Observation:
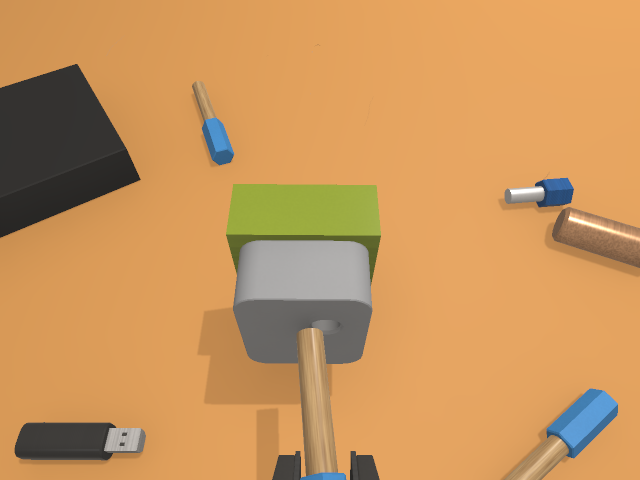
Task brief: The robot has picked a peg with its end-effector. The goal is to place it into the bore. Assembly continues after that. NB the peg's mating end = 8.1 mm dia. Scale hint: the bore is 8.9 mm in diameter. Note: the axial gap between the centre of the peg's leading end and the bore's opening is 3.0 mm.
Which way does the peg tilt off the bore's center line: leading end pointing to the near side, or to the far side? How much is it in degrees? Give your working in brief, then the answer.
If it were straight, the peg would be seen about 66° from end-on
It's seen about 62° from end-on
Its rear end leans 66 - 62 = 4° to the near side, so its leading end points to the far side
Answer: 4° to the far side
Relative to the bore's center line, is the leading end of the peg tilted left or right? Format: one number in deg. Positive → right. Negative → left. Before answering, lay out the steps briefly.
Leading end at [309, 334]
30 mm back along its center line: [318, 437]
If it were straight, that would be at [307, 440]
The difference has a component of 11.0 px right
At about 3.81 px/mm, that's 11.0 / 3.81 = 2.9 mm
Its rear end leans asin(2.9 / 30) = 6° that way, so its leading end points left
Answer: -6
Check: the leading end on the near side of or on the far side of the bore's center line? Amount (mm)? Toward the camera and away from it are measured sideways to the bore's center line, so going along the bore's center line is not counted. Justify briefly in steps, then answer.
Leading end at [309, 334], bore at [325, 327]
Gap along the axis ≈ 3.0 mm
Pushed straight in, it lands at [309, 325]
Its miss has a component of 2.1 px to the near side
Scale that way ≈ 1.38 px/mm
Offset = 2.1 / 1.38 = 1.5 mm
Answer: 1.5 mm to the near side
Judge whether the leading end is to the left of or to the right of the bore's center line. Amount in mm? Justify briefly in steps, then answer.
Leading end at [309, 334], bore at [325, 327]
Gap along the axis ≈ 3.0 mm
Pushed straight in, it lands at [309, 325]
Its miss has a component of 16.2 px left
Scale that way ≈ 3.27 px/mm
Offset = 16.2 / 3.27 = 5.0 mm
Answer: 5.0 mm left
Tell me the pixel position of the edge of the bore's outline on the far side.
[325, 333]
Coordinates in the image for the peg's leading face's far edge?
[309, 340]
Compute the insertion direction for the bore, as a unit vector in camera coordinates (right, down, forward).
[0.00, -0.82, 0.57]
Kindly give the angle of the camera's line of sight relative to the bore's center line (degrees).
66
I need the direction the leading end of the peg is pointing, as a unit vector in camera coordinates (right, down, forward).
[-0.10, -0.78, 0.62]
